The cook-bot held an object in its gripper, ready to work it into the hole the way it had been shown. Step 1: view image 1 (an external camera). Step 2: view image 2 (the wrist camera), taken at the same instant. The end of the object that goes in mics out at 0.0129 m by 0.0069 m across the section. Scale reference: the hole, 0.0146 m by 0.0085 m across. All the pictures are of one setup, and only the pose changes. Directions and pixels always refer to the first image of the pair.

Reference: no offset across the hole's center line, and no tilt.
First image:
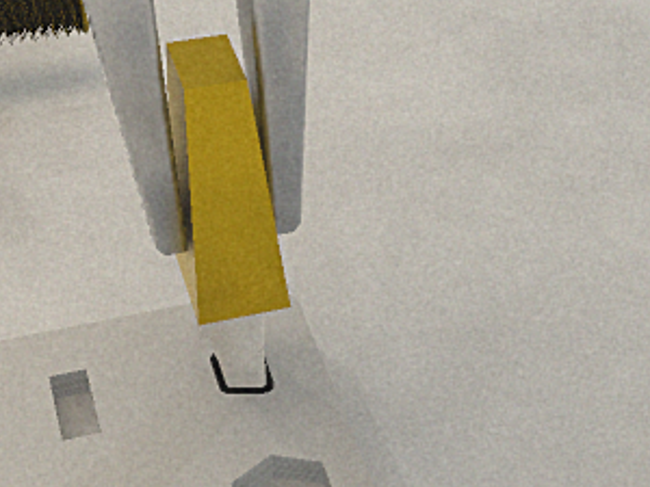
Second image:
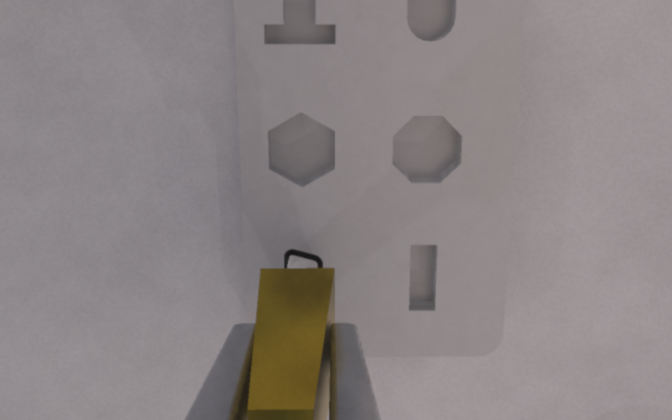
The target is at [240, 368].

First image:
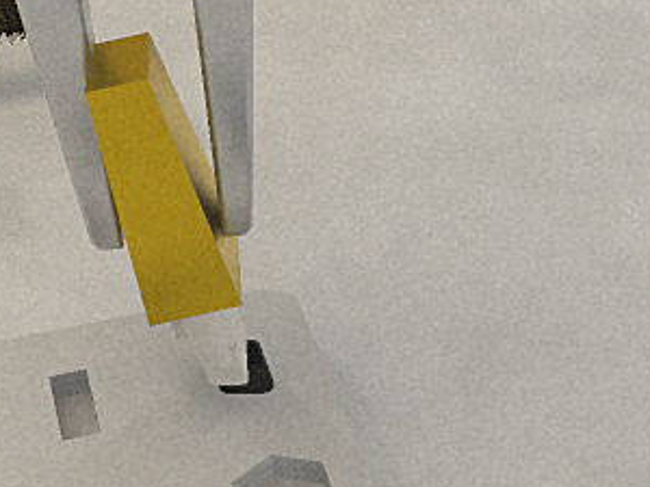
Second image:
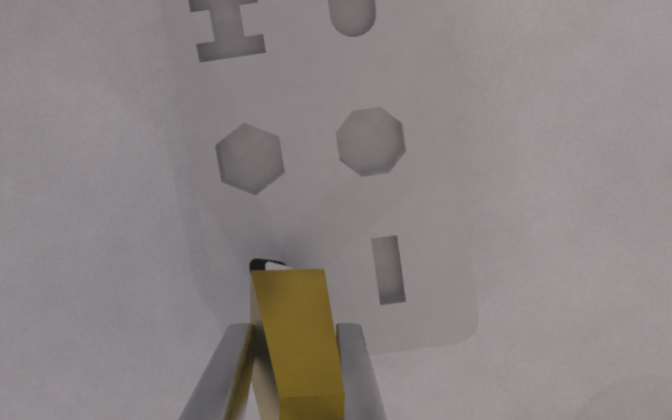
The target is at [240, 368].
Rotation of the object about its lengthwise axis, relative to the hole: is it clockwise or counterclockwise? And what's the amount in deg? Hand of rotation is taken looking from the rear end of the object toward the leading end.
clockwise, 10°

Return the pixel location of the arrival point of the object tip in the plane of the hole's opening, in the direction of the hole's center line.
[229, 373]

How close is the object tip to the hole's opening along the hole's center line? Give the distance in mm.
2 mm

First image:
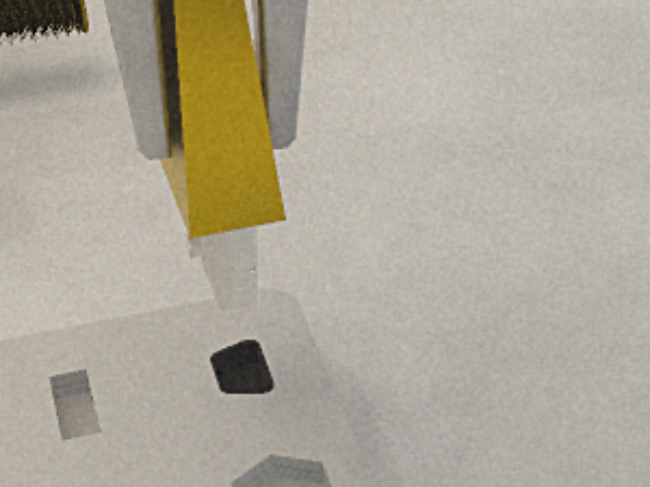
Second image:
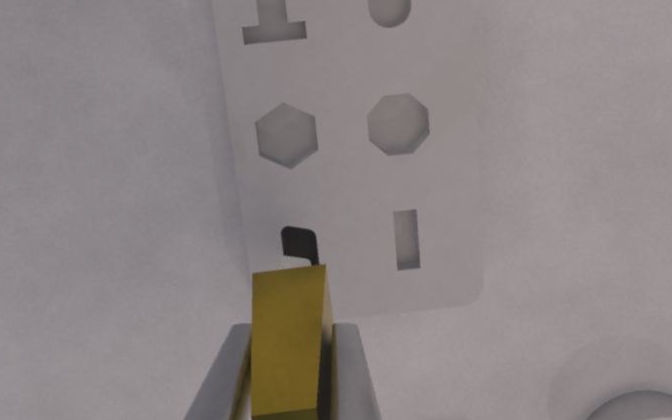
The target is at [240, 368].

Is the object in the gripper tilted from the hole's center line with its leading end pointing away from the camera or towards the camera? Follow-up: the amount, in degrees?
0°

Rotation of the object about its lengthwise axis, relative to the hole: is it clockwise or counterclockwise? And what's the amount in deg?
counterclockwise, 1°

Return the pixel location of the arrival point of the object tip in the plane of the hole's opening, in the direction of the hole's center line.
[242, 370]

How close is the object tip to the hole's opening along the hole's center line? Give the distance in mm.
18 mm

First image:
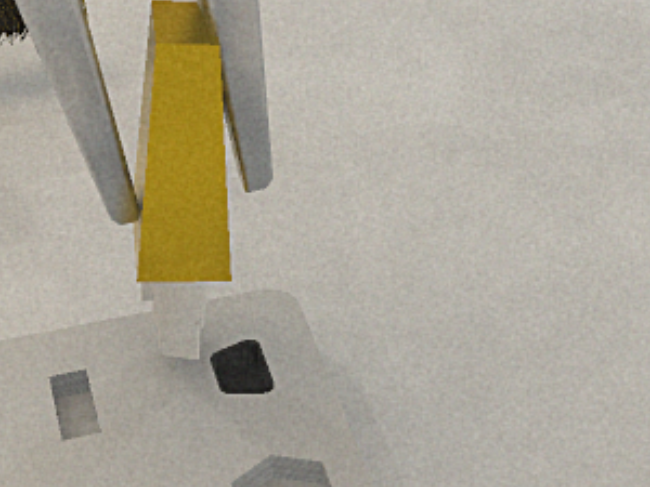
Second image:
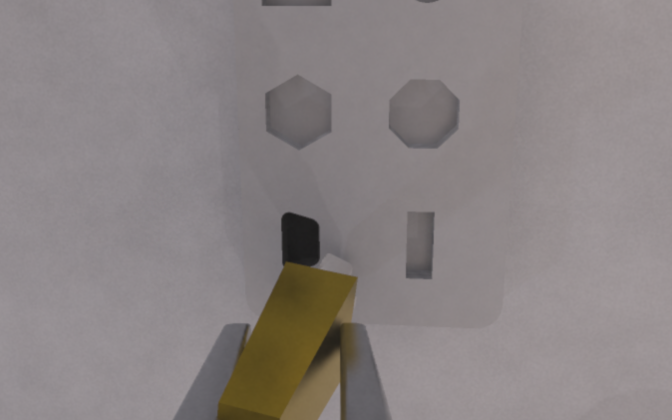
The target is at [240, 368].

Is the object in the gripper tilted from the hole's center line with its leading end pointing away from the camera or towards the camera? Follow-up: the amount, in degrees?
towards, 1°

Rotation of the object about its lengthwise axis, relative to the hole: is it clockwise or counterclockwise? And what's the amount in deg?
clockwise, 8°

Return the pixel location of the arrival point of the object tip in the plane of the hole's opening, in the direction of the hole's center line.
[180, 352]

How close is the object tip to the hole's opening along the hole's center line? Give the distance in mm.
3 mm
